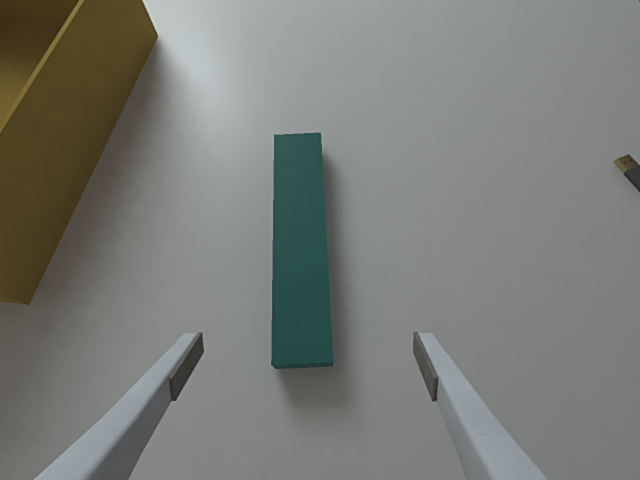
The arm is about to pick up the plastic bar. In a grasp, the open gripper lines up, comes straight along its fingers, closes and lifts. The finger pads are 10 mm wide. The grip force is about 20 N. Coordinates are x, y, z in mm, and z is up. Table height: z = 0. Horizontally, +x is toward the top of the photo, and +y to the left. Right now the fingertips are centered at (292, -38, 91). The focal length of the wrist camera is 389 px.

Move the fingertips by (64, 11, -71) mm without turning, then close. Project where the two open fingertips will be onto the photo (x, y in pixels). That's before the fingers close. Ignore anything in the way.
(230, 265) and (366, 264)

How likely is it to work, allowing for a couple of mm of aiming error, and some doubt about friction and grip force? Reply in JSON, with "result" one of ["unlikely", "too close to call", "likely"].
{"result": "too close to call"}

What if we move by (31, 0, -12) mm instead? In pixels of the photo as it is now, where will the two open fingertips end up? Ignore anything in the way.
(218, 282) and (401, 281)

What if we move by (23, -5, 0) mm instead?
(221, 290) and (419, 288)

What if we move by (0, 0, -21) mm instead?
(216, 349) and (404, 349)
